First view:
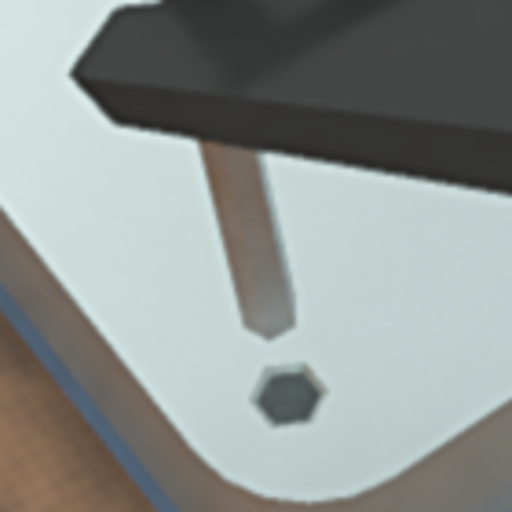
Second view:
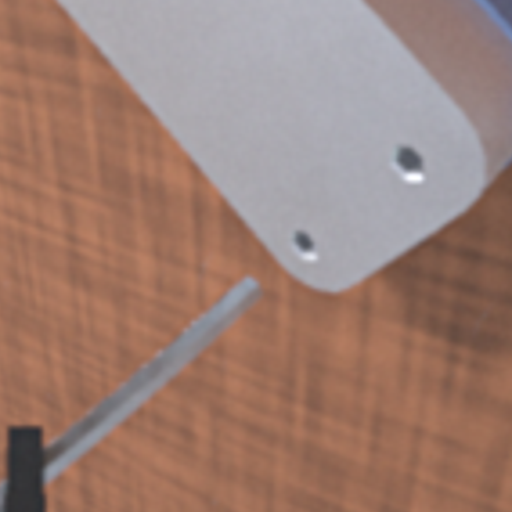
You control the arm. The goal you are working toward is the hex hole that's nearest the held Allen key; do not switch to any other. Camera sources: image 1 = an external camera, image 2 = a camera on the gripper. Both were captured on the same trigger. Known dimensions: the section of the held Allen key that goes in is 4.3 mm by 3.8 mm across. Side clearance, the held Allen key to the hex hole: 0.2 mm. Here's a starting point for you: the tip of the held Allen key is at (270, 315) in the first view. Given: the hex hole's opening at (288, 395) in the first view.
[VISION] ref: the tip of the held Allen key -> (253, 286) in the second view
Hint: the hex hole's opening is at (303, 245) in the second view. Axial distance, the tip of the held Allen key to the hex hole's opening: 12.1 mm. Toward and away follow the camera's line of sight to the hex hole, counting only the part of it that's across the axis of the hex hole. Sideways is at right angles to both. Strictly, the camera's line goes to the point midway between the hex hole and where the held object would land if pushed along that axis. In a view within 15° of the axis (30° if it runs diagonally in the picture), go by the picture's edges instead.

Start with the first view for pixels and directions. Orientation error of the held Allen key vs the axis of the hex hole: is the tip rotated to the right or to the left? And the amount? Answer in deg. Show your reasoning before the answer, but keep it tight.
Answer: Tip at (270, 315)
20 mm back along its center line: (240, 189)
If it were straight, that would be at (250, 175)
The difference has a component of 11.3 px to the left
At about 14.92 px/mm, that's 11.3 / 14.92 = 0.8 mm
Its back end leans asin(0.8 / 20) = 2° that way, so its tip points to the right
So: 2° right
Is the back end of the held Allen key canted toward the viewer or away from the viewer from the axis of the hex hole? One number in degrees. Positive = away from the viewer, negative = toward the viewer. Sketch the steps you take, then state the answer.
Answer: Tip at (270, 315)
20 mm back along its center line: (240, 189)
If it were straight, that would be at (250, 175)
The difference has a component of 12.0 px toward the viewer
At about 12.91 px/mm, that's 12.0 / 12.91 = 0.9 mm
Its back end leans asin(0.9 / 20) = 3° that way, so its tip points away from the viewer
So: -3
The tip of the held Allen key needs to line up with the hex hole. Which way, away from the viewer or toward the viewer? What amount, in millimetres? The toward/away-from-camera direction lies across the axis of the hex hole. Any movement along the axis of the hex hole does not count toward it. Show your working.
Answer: The first view: tip at (270, 315), hex hole at (288, 395)
The second view: tip at (253, 286), hex hole at (303, 245)
Let g be the gap along the axis, d the offset away from the first view's camera, and s the offset to the right in the first view
s ≈ -0.5 mm
In the first view it looks 5.8 mm out along the axis: 0.46 g + 0.89 d = 5.8
In the second view it looks 9.9 mm out along the axis: 0.8 g - 0.31 d - 0.51 s = 9.9
Solving: g = 12.1 mm, d = 0.2 mm
So: 0.2 mm toward
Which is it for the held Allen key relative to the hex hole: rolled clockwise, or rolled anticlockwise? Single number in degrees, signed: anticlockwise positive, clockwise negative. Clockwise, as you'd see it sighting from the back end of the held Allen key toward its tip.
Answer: 24
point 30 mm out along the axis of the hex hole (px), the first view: (259, 193)
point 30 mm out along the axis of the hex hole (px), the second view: (175, 356)
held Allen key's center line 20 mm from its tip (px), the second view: (162, 367)
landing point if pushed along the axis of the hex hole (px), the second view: (300, 243)
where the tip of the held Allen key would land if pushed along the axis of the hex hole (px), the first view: (281, 393)
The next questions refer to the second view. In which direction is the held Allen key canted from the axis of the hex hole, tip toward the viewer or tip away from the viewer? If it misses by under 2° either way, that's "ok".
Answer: toward
